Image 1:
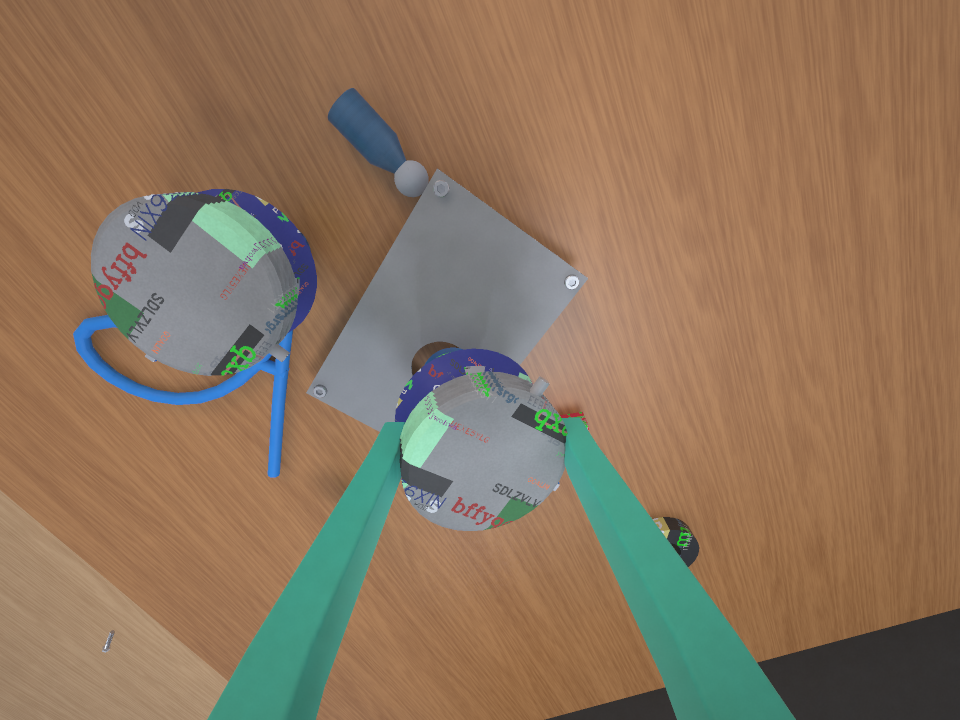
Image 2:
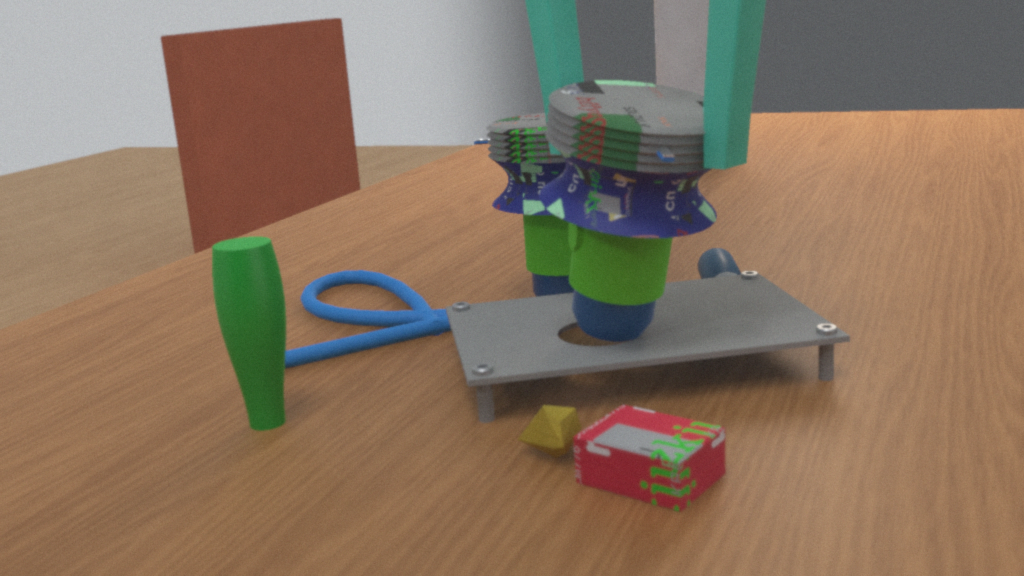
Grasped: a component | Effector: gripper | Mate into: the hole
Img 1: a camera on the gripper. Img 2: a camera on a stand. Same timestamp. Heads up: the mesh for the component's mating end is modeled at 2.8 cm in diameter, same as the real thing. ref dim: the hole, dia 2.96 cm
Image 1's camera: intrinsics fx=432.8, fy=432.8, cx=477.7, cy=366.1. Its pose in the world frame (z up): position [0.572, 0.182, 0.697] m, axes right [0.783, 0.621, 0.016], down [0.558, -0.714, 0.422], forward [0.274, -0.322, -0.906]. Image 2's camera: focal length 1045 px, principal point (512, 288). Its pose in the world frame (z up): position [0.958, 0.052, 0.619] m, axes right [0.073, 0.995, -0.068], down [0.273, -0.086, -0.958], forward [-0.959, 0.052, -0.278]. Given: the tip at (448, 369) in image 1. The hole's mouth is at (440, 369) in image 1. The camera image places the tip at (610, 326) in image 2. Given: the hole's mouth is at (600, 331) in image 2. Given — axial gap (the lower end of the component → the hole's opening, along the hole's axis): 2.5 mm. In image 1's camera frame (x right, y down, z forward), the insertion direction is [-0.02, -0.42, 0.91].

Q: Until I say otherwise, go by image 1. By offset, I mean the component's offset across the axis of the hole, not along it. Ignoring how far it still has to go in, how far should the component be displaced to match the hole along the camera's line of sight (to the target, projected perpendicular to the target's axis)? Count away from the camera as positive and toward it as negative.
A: +1.5 mm

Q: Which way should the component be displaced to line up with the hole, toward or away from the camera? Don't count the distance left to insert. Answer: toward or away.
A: away

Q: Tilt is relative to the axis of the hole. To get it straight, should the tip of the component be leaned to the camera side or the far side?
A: Lean it 2° to the camera side.

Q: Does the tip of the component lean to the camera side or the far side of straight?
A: It leans to the far side, by 2°.

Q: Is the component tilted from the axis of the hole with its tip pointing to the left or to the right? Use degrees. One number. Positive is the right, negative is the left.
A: -12

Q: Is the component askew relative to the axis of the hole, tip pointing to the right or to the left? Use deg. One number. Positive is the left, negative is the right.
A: +12

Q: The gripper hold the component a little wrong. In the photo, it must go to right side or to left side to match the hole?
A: Left side

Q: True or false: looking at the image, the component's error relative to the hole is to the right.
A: True

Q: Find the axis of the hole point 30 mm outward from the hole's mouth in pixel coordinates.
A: (436, 398)

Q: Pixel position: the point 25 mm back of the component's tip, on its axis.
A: (458, 392)

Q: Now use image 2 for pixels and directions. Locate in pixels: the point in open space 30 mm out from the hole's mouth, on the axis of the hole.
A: (596, 248)

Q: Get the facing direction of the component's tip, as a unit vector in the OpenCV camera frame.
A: [-0.08, 0.90, 0.42]

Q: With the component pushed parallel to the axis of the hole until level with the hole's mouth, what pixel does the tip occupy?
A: (610, 333)

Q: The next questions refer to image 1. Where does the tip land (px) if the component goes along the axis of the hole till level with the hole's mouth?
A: (449, 367)

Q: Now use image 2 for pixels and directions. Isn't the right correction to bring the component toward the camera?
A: No

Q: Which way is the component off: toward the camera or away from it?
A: Toward the camera, 2.2 mm.

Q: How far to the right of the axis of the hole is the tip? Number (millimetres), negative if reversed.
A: +3.6

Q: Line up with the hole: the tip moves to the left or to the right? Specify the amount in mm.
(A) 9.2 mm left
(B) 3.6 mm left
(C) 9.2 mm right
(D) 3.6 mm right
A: B
